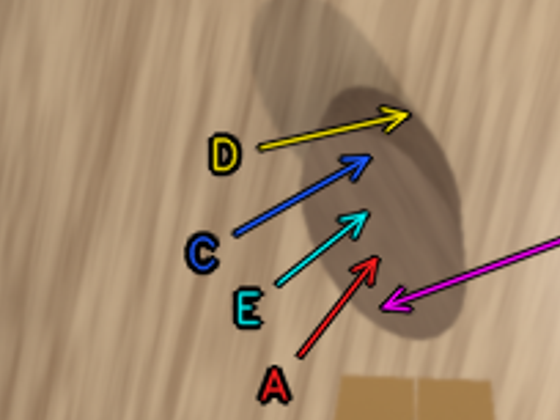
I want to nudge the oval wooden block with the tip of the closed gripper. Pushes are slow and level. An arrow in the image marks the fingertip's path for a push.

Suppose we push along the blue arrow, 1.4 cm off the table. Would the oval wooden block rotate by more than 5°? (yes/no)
yes
